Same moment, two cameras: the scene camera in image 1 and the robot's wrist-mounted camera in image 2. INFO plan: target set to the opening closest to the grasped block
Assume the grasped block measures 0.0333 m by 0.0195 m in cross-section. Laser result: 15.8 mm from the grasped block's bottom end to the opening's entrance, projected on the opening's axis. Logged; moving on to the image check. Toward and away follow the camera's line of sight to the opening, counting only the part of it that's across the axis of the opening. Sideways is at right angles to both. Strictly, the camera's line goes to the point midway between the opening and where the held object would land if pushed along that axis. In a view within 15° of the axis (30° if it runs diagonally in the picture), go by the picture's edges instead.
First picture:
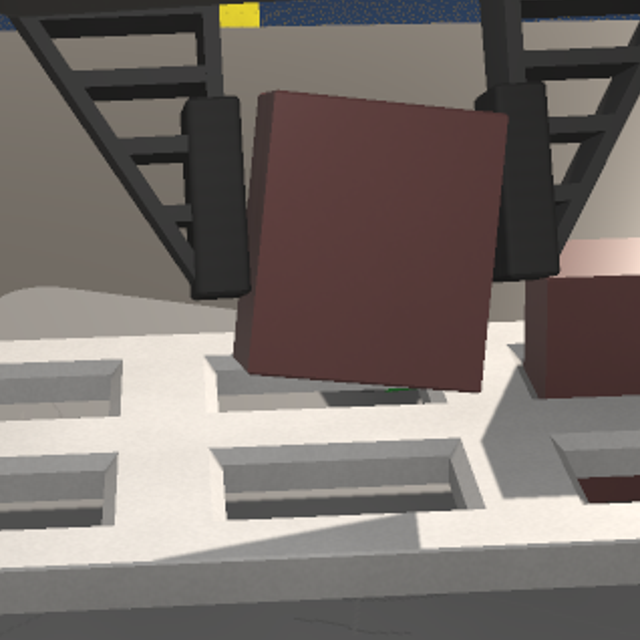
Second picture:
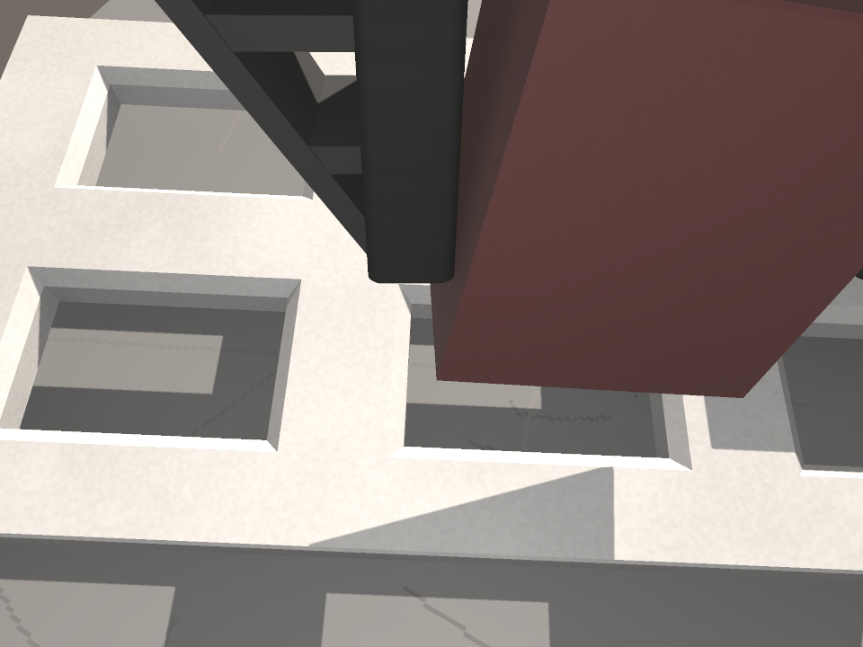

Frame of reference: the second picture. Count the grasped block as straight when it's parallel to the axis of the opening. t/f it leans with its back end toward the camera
false

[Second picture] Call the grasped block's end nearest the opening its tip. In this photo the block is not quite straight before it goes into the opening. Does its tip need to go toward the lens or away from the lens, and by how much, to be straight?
Away from the lens, 17°

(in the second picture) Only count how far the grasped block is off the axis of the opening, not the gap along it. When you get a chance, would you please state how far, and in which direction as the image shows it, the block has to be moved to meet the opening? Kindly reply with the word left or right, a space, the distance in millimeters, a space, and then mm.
left 2 mm

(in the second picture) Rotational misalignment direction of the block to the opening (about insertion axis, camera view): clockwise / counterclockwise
counterclockwise

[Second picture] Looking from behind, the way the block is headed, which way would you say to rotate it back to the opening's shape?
Clockwise.

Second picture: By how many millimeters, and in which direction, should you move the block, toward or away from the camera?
1 mm toward the camera

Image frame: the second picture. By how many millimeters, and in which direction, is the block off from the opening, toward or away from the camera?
1 mm away from the camera
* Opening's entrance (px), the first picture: (342, 477)
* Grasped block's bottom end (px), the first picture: (353, 376)
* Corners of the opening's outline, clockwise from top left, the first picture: (222, 453), (449, 443), (470, 503), (226, 514)
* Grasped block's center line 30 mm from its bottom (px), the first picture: (373, 169)
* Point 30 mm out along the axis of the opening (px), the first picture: (340, 284)
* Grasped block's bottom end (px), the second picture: (576, 320)
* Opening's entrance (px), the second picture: (536, 371)
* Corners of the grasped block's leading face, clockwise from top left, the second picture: (426, 247), (687, 270), (741, 400), (435, 382)
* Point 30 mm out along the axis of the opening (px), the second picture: (591, 254)
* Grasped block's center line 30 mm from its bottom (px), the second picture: (700, 75)
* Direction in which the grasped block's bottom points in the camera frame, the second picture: [-0.17, 0.64, 0.75]
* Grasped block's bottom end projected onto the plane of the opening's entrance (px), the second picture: (549, 371)
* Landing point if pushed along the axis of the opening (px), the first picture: (354, 476)
